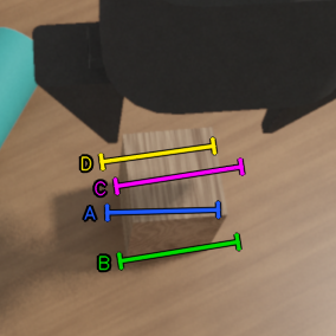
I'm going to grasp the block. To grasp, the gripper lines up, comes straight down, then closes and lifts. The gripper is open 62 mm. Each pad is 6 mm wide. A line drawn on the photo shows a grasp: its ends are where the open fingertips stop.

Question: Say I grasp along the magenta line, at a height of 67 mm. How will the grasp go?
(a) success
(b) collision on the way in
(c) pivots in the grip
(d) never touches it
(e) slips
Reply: d
